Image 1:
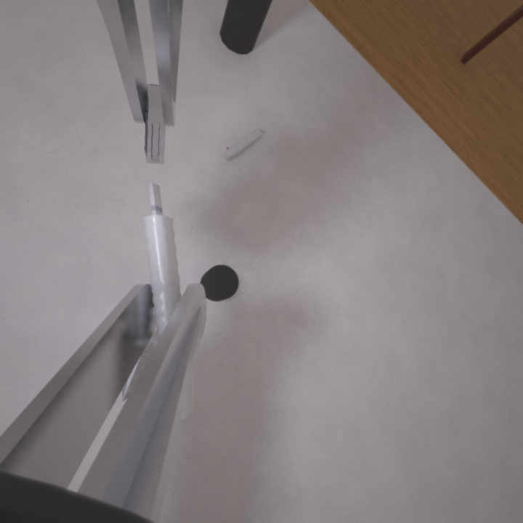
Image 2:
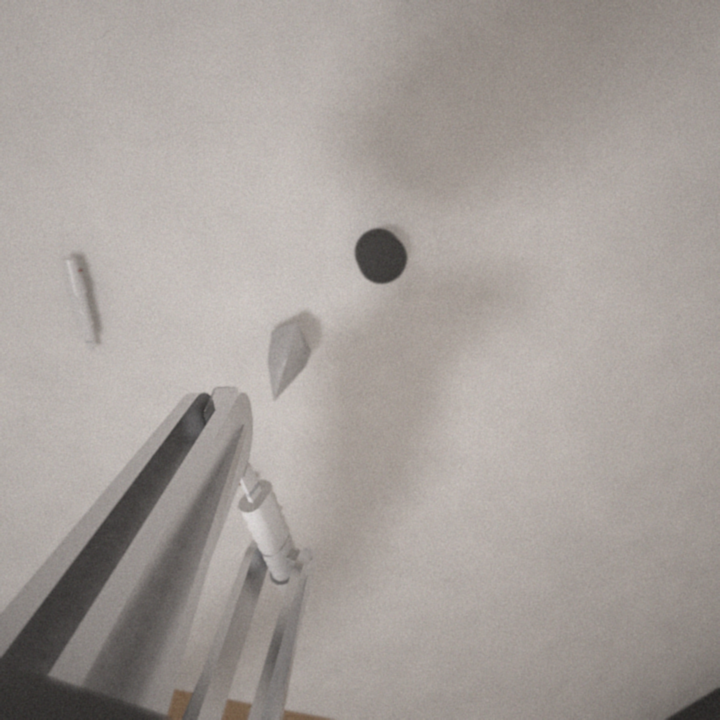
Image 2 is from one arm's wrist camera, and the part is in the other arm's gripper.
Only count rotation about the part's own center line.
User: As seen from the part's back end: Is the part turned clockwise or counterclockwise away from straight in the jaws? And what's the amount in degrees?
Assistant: counterclockwise, 7°
